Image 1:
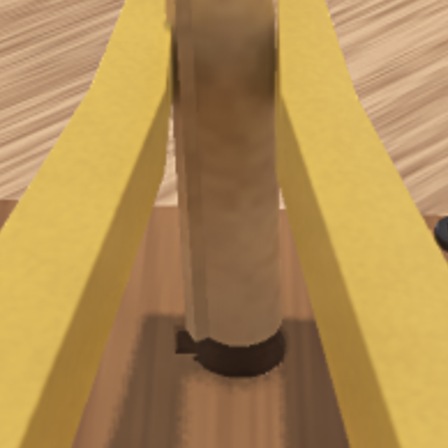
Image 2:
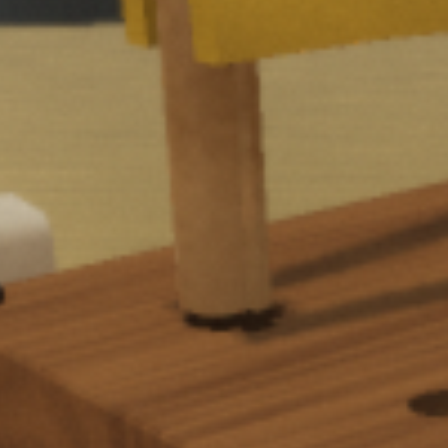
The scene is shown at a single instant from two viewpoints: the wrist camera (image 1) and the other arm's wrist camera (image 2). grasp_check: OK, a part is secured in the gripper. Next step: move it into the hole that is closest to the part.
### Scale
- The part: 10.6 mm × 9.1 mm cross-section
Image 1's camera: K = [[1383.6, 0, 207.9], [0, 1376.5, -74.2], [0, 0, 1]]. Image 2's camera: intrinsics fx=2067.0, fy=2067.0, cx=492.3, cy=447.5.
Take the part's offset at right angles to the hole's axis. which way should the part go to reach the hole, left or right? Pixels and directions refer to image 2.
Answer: right

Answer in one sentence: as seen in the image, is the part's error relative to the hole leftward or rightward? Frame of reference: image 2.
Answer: Its error is leftward.

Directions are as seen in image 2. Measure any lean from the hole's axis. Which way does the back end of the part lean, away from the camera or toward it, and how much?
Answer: Toward the camera, 3 degrees.

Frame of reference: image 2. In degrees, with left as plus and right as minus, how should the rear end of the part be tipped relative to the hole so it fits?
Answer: +2°

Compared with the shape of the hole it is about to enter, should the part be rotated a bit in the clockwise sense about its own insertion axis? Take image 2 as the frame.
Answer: Yes
